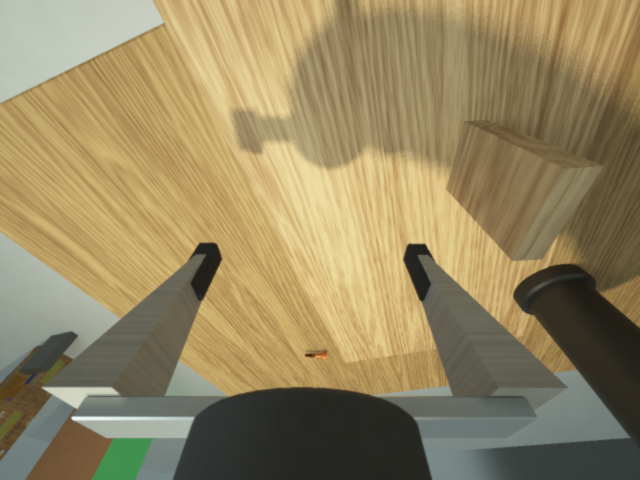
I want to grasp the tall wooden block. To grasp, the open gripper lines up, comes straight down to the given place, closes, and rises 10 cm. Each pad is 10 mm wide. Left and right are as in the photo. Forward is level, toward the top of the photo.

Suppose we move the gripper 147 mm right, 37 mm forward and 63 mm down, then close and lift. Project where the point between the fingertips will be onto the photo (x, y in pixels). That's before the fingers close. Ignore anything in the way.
(526, 150)

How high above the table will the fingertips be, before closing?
64 mm

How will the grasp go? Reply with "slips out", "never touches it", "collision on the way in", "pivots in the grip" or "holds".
holds
